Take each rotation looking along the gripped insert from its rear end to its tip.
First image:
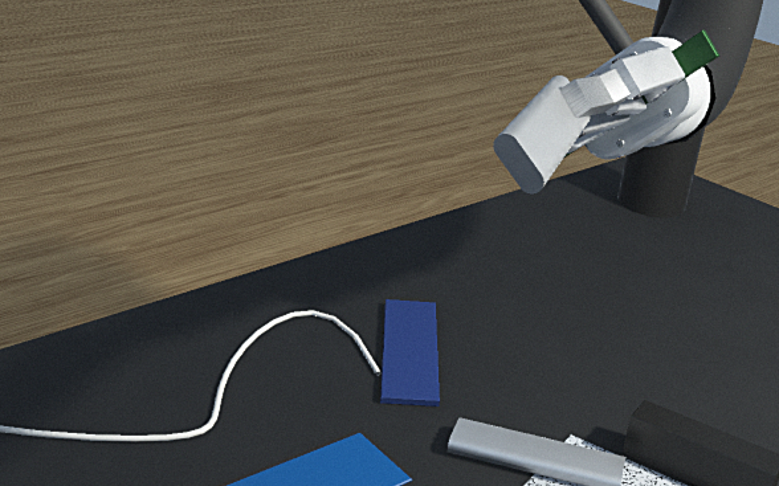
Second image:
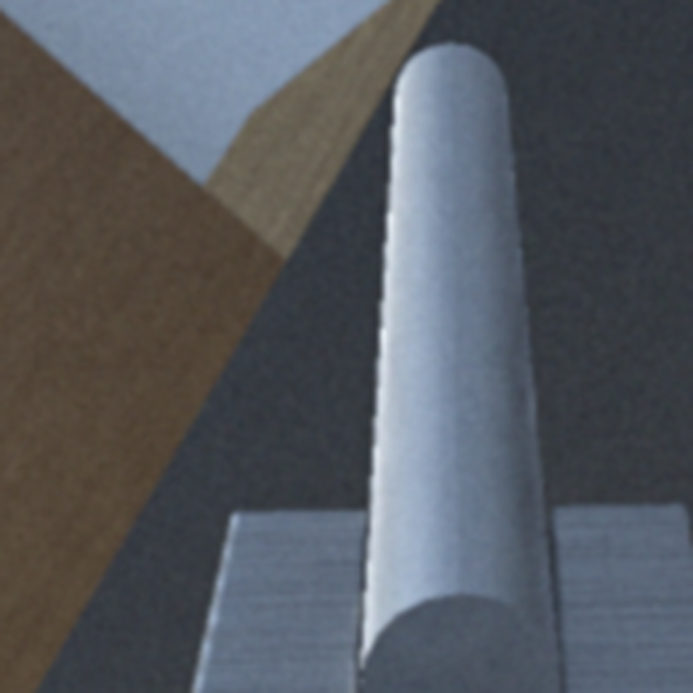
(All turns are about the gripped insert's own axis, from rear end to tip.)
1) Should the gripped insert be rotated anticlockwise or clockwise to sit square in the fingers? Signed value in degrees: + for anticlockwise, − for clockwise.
0
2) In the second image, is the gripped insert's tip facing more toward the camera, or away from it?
Away
